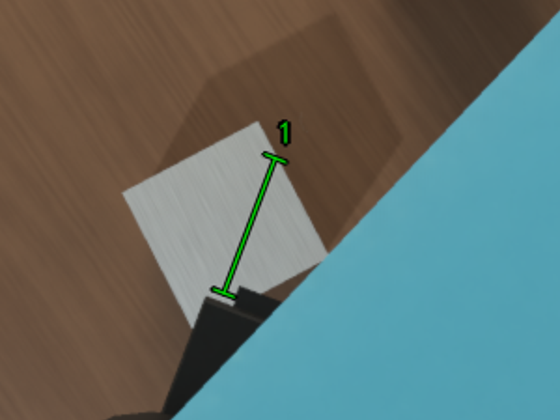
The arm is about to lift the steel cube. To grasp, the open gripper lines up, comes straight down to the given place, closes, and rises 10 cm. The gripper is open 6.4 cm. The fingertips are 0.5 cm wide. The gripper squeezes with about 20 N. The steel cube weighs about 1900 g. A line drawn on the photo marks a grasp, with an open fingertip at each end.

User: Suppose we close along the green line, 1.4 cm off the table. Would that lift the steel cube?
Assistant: No.
